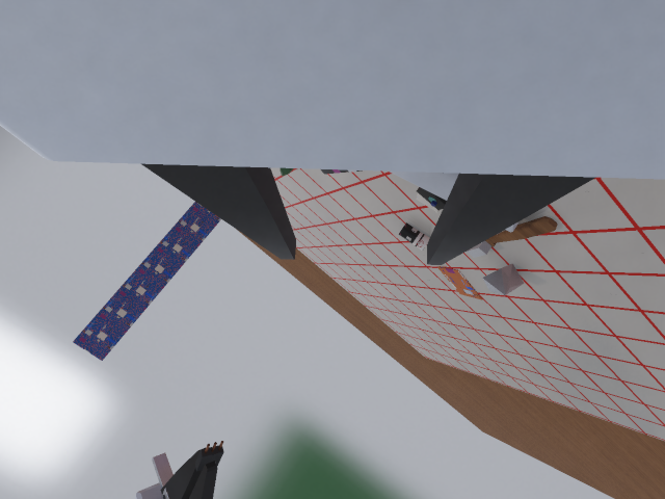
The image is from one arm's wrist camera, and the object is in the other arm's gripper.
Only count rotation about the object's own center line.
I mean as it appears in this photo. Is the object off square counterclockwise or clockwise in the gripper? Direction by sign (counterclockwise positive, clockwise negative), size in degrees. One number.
-9
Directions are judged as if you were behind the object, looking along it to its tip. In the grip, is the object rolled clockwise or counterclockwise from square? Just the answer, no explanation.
Counterclockwise
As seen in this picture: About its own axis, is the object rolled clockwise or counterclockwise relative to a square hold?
Clockwise
